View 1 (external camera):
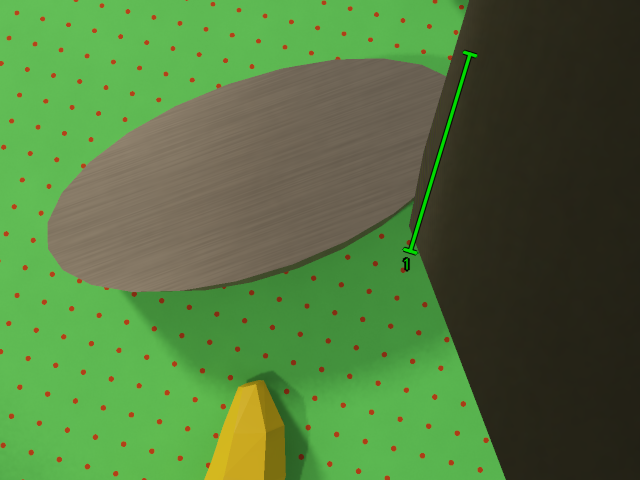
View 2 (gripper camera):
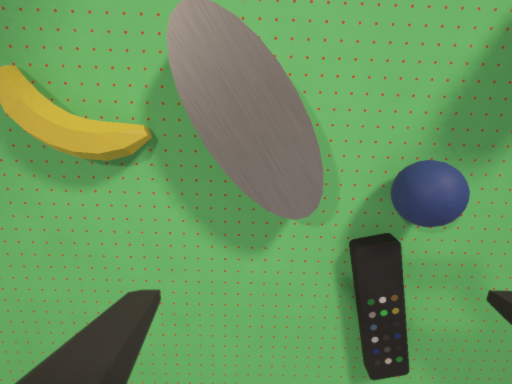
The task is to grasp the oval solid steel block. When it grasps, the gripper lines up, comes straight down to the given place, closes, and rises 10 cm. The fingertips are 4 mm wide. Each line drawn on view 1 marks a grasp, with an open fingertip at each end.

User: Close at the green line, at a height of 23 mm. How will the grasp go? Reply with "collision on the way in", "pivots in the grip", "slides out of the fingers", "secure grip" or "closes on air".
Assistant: slides out of the fingers

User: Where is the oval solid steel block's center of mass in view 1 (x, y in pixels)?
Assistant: (265, 183)
